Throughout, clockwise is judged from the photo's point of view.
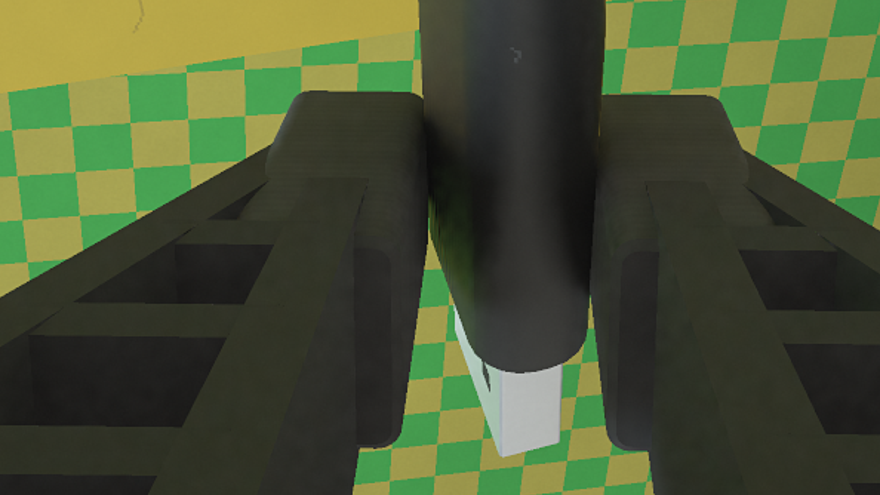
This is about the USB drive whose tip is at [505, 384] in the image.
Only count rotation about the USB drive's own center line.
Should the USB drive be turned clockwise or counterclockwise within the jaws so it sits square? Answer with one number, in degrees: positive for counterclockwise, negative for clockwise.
-17
